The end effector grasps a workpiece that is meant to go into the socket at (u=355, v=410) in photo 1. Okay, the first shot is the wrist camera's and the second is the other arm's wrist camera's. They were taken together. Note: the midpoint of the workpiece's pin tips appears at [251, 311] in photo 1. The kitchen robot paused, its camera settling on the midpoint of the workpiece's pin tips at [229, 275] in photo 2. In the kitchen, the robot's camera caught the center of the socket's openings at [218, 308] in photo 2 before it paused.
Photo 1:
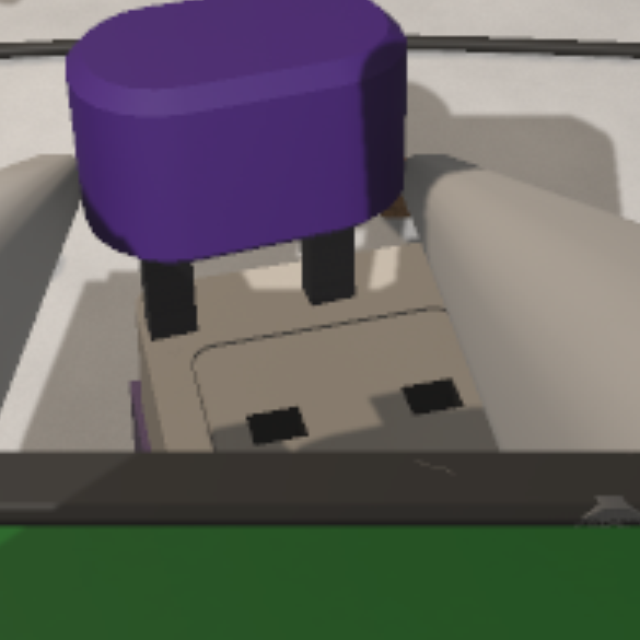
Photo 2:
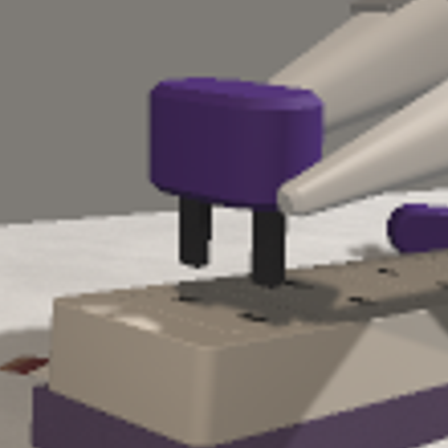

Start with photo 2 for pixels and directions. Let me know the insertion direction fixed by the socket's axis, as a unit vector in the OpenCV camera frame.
[-0.08, 0.99, 0.13]
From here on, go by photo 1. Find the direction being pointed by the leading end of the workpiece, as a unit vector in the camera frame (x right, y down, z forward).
[0.05, 0.89, 0.46]
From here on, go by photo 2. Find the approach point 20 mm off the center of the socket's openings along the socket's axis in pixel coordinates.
[224, 226]
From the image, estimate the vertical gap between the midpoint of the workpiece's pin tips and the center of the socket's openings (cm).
1.13 cm
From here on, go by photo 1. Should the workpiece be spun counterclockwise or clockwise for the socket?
Clockwise
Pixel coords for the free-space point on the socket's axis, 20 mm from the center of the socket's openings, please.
[363, 303]
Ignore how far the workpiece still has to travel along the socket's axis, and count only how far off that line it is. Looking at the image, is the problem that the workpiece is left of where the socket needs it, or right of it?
It's left of it.
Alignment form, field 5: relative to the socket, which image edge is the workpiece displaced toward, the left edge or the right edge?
Left edge
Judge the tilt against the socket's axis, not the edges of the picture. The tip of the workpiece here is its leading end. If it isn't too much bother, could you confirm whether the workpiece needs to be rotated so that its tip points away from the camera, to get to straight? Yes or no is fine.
Yes
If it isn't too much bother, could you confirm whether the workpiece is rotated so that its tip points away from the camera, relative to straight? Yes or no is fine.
No
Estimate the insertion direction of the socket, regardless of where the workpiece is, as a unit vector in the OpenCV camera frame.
[0.00, 0.85, 0.53]
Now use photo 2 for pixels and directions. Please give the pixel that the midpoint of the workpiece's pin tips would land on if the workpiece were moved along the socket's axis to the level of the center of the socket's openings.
[225, 323]
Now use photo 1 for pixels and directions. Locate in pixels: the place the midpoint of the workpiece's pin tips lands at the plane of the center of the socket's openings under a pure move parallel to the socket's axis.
[251, 370]
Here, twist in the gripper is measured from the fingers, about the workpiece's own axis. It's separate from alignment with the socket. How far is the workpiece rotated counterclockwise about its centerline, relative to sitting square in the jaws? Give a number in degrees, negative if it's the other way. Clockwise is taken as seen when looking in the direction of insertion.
15.2
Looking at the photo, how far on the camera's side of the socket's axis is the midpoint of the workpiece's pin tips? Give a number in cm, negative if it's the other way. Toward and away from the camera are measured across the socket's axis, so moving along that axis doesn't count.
-0.61
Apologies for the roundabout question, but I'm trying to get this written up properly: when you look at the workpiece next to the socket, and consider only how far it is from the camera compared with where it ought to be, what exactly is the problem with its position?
It's too far from the camera
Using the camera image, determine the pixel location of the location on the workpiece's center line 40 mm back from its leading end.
[236, 50]
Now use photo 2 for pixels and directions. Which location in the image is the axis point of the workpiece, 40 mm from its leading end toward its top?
[235, 98]
